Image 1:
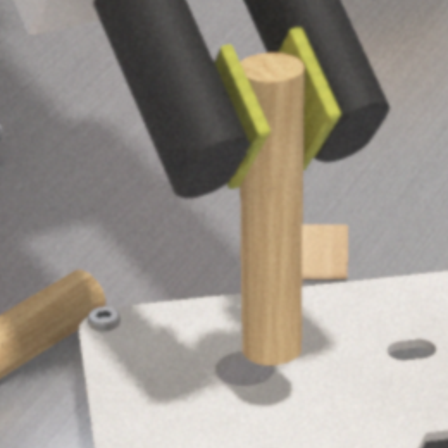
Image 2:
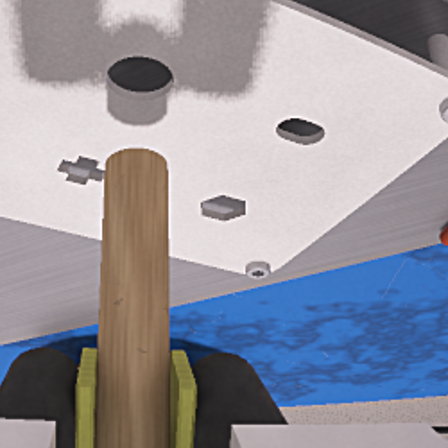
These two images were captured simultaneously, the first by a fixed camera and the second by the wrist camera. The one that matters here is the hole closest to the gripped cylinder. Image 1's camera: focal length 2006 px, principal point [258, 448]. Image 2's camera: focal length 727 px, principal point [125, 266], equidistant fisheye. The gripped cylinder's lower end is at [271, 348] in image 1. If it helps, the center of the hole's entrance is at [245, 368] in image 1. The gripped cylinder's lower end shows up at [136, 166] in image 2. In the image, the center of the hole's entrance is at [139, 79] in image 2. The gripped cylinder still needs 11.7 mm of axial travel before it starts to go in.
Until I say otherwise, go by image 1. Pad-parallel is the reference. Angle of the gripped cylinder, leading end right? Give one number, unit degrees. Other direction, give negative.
0
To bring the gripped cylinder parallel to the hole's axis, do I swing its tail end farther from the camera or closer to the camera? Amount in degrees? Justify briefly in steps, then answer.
Leading end at [271, 348]
50 mm back along its center line: [271, 120]
If it were straight, that would be at [264, 124]
The difference has a component of 4.0 px farther from the camera
At about 2.64 px/mm, that's 4.0 / 2.64 = 1.5 mm
Its tail end leans asin(1.5 / 50) = 2° that way, so its leading end points closer to the camera
=> Closer, 2°
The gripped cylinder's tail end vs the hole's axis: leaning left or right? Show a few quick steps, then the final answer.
Leading end at [271, 348]
50 mm back along its center line: [271, 120]
If it were straight, that would be at [264, 124]
The difference has a component of 7.4 px right
At about 5.46 px/mm, that's 7.4 / 5.46 = 1.4 mm
Its tail end leans asin(1.4 / 50) = 2° that way, so its leading end points left
=> Right
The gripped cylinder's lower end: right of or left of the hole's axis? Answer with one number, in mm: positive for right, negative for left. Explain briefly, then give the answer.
Leading end at [271, 348], hole at [245, 368]
Gap along the axis ≈ 11.7 mm
Pushed straight in, it lands at [273, 396]
Its miss has a component of 27.2 px right
Scale that way ≈ 4.91 px/mm
Offset = 27.2 / 4.91 = 5.5 mm
=> +5.5
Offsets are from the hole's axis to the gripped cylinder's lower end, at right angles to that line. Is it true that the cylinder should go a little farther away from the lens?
Yes
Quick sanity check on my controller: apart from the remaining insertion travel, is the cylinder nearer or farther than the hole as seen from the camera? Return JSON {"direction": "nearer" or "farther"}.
{"direction": "nearer"}
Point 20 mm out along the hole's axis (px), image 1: [241, 286]
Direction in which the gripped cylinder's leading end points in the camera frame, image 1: [0.01, 0.81, 0.59]
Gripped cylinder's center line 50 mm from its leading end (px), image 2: [132, 428]
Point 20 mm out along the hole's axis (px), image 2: [134, 168]
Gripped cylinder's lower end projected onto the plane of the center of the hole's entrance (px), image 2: [139, 118]
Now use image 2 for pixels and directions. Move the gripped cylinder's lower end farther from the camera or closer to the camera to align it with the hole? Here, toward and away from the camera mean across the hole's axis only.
Closer
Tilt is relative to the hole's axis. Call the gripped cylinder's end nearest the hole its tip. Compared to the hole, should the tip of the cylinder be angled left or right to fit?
Right.
